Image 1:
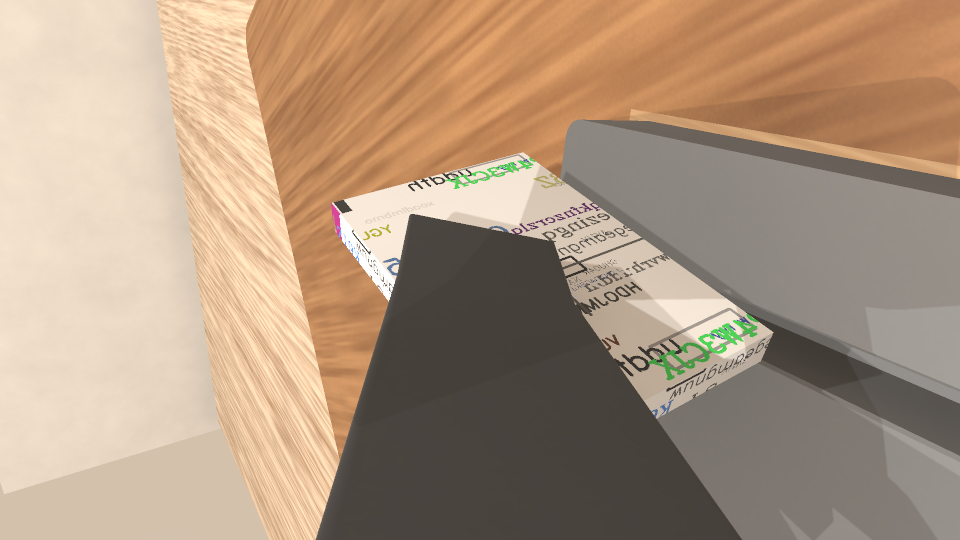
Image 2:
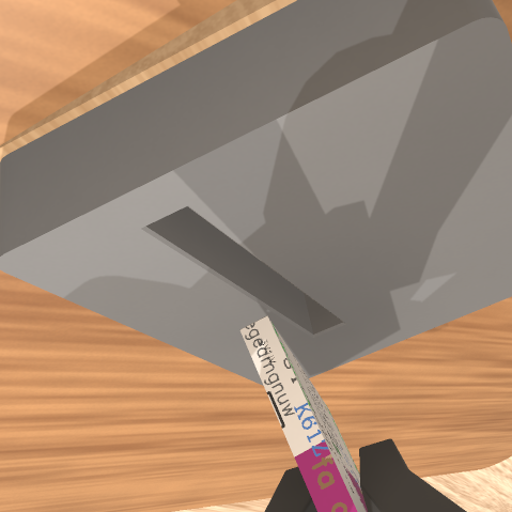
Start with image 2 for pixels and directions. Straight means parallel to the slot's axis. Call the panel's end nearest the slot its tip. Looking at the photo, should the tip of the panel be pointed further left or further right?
It should be pointed further right.
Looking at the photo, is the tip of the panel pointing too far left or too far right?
It's pointing too far left.
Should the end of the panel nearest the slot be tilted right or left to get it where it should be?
right
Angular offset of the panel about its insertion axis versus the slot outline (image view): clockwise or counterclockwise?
clockwise
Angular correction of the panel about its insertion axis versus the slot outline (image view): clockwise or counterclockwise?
counterclockwise
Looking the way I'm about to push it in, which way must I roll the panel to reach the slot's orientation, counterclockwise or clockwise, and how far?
Counterclockwise, 14°.
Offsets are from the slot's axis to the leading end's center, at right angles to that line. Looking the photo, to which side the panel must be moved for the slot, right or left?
Left
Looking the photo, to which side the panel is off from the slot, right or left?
Right
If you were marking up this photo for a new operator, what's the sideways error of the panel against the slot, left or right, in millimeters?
Right, 2 mm
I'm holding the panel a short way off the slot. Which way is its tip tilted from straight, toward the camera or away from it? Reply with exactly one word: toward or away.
away
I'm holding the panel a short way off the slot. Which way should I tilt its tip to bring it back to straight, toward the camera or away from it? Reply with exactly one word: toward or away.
toward
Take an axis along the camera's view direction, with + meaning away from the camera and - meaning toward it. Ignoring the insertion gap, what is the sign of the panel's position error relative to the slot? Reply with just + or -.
+
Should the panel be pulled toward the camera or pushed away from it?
pulled
